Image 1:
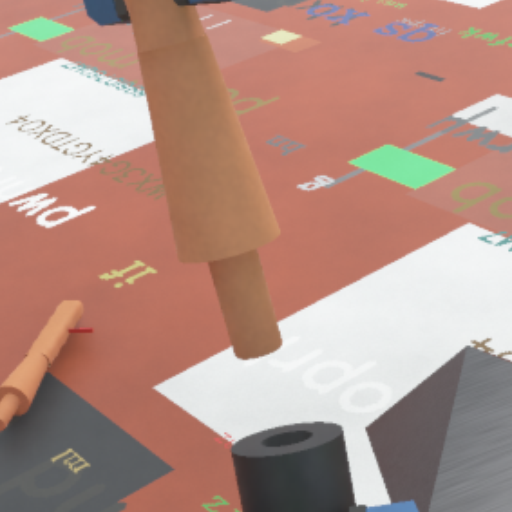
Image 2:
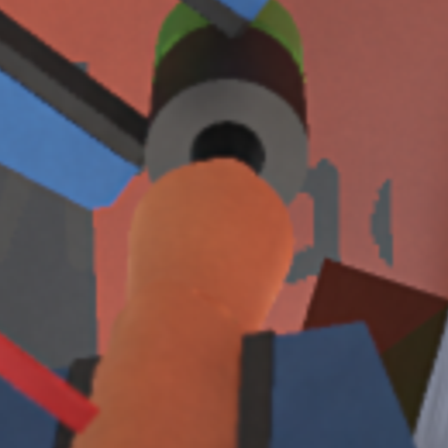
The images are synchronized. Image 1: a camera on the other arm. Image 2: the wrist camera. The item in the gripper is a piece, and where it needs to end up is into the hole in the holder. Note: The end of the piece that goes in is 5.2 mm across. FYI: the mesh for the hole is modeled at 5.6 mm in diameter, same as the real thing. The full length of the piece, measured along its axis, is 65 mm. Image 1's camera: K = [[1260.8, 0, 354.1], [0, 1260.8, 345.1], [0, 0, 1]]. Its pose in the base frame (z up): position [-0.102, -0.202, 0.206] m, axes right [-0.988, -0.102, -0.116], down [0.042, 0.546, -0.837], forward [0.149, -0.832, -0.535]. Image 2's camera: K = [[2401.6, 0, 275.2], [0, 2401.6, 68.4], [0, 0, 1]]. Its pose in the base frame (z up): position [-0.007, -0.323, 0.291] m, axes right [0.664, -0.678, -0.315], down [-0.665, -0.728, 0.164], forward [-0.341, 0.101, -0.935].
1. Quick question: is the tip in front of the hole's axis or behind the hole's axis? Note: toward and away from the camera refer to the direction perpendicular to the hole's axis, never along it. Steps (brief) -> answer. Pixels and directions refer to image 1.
Image 1: tip at (259, 350), hole at (286, 438)
Image 2: tip at (224, 193), hole at (227, 156)
Let g be the gap along the axis, d the offset away from image 1's camera, and s the offset to the right in image 1
s ≈ -1.2 mm
In image 1 it looks 9.6 mm out along the axis: 0.97 g + 0.25 d = 9.6
In image 2 it looks -0.1 mm across the axis (right is positive): 0.9 d - 0.45 s = -0.1
Solving: g = 10.1 mm, d = -0.7 mm
So: In front

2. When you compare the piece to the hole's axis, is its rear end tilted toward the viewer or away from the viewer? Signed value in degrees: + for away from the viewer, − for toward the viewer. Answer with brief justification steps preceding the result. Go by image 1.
If it were straight, the piece would be seen about 80° from end-on
It's seen about 73° from end-on
Its rear end leans 80 - 73 = 7° toward the viewer, so its tip points away from the viewer
So: -7

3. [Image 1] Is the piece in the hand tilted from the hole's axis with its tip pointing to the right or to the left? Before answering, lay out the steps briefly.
Tip at (259, 350)
30 mm back along its center line: (178, 66)
If it were straight, that would be at (205, 60)
The difference has a component of 27.2 px to the left
At about 10.18 px/mm, that's 27.2 / 10.18 = 2.7 mm
Its rear end leans asin(2.7 / 30) = 5° that way, so its tip points to the right
So: Right

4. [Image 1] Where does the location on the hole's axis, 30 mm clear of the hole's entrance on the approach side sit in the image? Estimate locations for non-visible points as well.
(235, 158)

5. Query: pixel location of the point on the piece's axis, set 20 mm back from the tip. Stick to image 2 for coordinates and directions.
(201, 280)

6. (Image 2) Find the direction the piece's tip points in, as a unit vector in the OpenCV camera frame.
[0.05, -0.22, 0.97]

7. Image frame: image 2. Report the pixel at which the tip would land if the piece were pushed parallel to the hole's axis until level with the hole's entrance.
(225, 138)

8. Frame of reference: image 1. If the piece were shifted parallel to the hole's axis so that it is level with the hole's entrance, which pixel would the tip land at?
(276, 442)

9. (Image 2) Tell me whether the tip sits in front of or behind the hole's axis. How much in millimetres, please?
1.4 mm in front

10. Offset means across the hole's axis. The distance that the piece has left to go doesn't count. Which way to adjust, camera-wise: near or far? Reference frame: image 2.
Far.

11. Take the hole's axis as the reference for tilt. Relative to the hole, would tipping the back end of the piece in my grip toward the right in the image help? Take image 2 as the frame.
Yes

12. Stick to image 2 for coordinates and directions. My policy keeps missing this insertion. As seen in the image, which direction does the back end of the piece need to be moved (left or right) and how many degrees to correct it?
Right, 4 degrees
